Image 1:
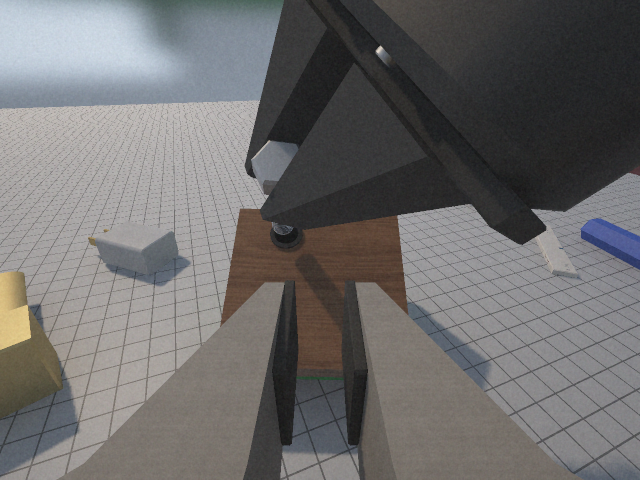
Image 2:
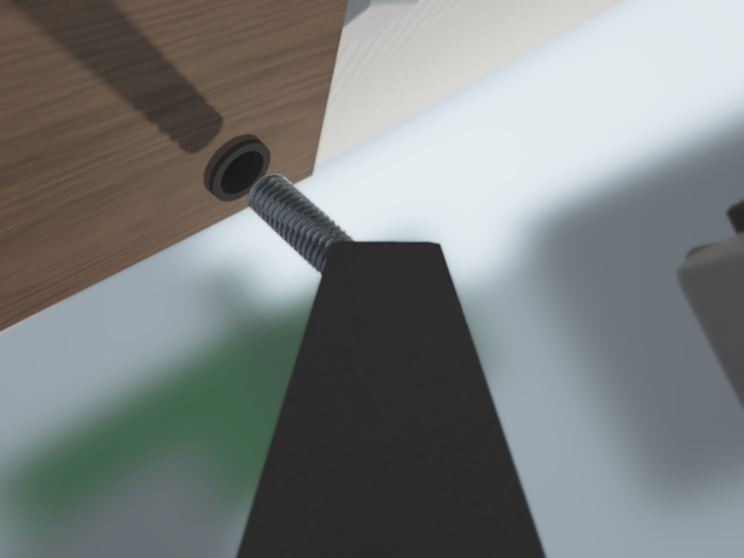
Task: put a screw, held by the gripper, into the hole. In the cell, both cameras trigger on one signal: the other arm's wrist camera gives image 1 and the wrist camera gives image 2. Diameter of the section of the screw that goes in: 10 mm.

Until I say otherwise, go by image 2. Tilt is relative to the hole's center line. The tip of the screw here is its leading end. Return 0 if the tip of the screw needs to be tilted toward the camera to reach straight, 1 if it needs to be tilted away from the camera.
0
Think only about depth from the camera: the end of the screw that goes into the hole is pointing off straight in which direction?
Away from the camera
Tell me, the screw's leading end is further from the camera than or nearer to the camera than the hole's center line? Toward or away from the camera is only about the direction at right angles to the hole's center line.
further
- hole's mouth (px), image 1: (286, 233)
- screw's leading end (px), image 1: (283, 225)
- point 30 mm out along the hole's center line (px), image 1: (279, 194)
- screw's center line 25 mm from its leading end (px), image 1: (282, 200)
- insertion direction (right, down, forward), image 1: [-0.01, 0.47, 0.88]
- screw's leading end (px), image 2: (265, 191)
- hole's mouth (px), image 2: (242, 173)
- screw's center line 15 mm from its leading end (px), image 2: (309, 231)
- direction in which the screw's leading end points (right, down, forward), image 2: [-0.65, -0.59, 0.48]
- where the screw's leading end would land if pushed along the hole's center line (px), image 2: (245, 172)
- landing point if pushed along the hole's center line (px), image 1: (284, 232)
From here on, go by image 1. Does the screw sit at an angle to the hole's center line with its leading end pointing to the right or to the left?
left
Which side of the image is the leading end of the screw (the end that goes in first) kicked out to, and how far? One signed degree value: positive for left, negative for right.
3°
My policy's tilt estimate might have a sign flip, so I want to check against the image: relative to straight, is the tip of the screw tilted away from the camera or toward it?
The tip is tilted away from the camera.
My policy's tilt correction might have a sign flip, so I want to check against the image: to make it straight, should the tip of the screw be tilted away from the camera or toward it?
The tip should be tilted toward the camera.
